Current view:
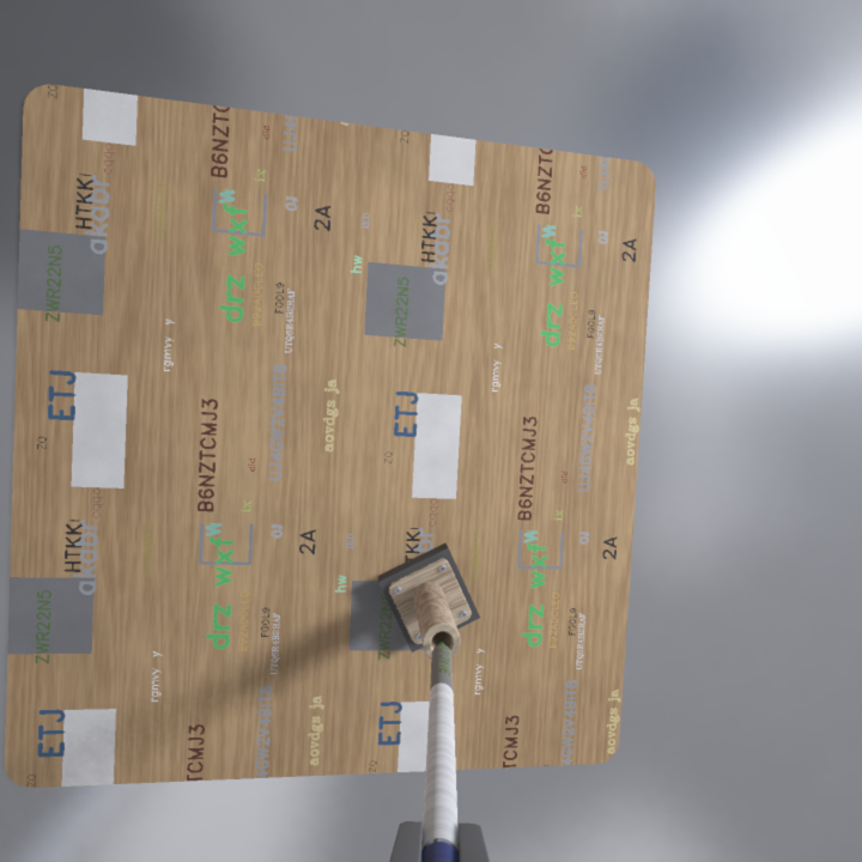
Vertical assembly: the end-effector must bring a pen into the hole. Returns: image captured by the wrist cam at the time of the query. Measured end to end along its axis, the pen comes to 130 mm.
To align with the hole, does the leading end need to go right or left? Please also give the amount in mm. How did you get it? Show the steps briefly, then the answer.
Leading end at [441, 642], hole at [441, 642]
Gap along the axis ≈ 1.8 mm
Pushed straight in, it lands at [441, 640]
Its miss has a component of 0.0 px left
Scale that way ≈ 1.89 px/mm
Offset = 0.0 / 1.89 = 0.0 mm
Final answer: 0.0 mm
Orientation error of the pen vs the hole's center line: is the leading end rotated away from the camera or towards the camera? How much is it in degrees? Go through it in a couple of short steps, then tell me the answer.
Leading end at [441, 642]
50 mm back along its center line: [441, 700]
If it were straight, that would be at [458, 702]
The difference has a component of 6.7 px towards the camera
At about 2.31 px/mm, that's 6.7 / 2.31 = 2.9 mm
Its rear end leans asin(2.9 / 50) = 3° that way, so its leading end points away from the camera
Final answer: Away, 3°
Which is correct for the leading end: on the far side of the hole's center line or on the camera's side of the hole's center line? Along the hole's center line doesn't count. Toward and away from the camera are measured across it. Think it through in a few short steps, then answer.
Leading end at [441, 642], hole at [441, 642]
Gap along the axis ≈ 1.8 mm
Pushed straight in, it lands at [441, 640]
Its miss has a component of 2.2 px towards the camera
Scale that way ≈ 1.82 px/mm
Offset = 2.2 / 1.82 = 1.2 mm
Final answer: Camera's side
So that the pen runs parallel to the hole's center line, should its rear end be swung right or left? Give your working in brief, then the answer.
Leading end at [441, 642]
50 mm back along its center line: [441, 700]
If it were straight, that would be at [458, 702]
The difference has a component of 16.5 px left
At about 2.43 px/mm, that's 16.5 / 2.43 = 6.8 mm
Its rear end leans asin(6.8 / 50) = 8° that way, so its leading end points right
Final answer: Right
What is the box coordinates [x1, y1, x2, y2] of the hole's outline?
[431, 632, 452, 652]
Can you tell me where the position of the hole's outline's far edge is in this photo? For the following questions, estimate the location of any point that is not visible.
[444, 652]
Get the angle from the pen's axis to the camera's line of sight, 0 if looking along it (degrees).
26°
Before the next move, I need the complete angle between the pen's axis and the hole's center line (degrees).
9°
